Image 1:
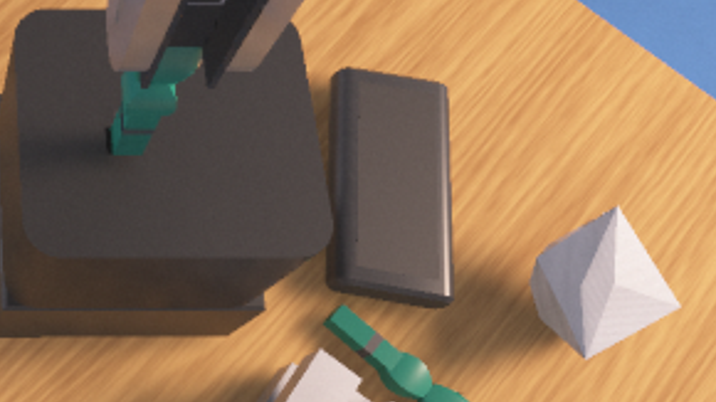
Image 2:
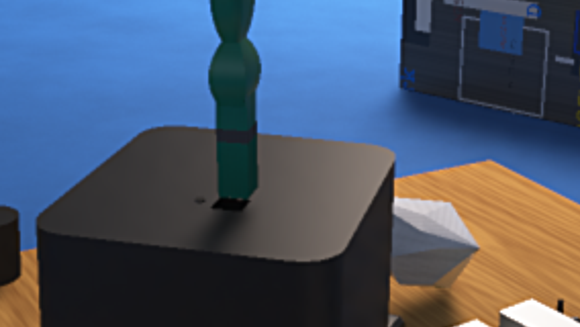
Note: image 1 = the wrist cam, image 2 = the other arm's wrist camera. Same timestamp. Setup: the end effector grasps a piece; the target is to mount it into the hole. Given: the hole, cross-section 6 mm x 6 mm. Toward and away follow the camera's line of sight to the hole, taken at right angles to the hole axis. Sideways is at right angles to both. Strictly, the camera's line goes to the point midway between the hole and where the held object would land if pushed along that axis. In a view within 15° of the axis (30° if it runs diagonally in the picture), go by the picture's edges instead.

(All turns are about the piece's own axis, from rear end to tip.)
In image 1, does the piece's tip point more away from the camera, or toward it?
away

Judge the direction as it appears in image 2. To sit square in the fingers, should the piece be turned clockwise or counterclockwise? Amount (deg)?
0 degrees

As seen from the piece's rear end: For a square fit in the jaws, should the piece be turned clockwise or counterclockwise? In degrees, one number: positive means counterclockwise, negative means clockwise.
0

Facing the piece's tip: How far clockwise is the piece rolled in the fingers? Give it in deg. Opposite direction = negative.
0
